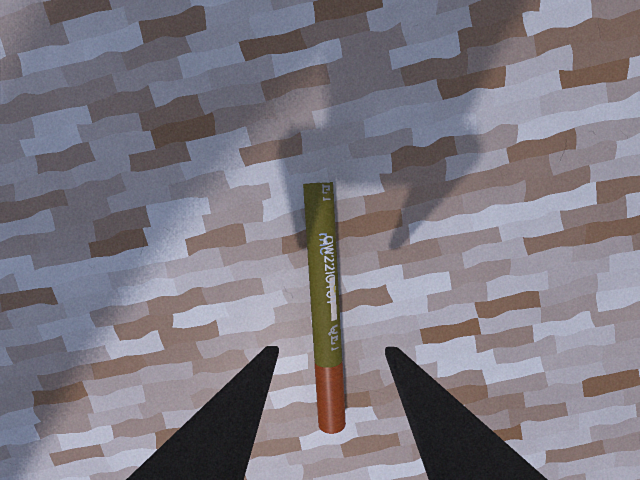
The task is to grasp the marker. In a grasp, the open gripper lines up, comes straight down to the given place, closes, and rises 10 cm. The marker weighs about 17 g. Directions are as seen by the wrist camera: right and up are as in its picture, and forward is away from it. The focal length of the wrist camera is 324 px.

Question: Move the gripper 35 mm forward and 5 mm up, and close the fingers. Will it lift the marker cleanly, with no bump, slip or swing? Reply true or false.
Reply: false

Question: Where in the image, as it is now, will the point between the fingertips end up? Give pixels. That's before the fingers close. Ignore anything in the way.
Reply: (328, 318)
